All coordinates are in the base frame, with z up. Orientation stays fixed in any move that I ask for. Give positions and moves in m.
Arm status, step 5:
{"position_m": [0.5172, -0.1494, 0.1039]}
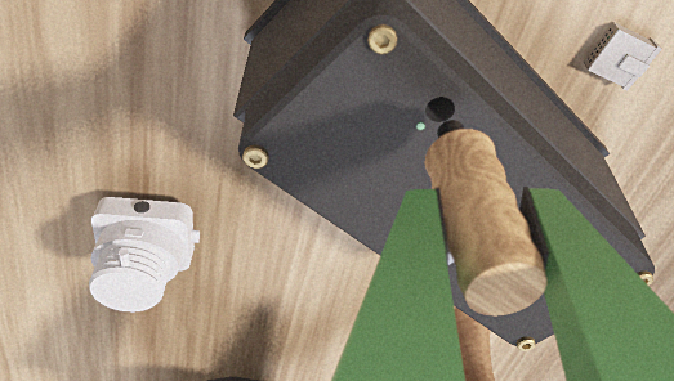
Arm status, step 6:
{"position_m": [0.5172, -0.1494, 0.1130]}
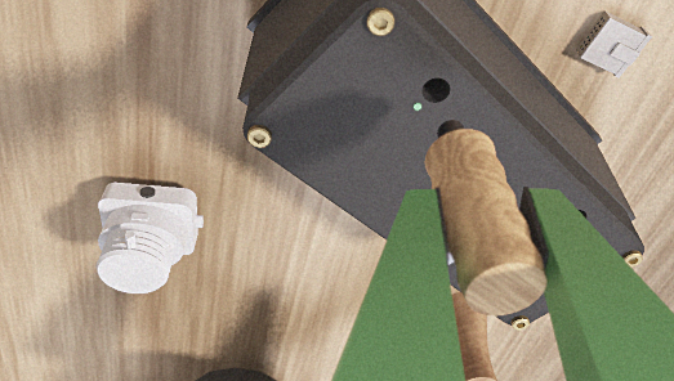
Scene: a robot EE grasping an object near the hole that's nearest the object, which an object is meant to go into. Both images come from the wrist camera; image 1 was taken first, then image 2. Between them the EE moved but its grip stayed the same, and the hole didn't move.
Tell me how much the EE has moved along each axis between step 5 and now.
[0.0000, 0.0000, 0.0091]

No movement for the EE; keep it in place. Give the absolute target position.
[0.5172, -0.1494, 0.1130]
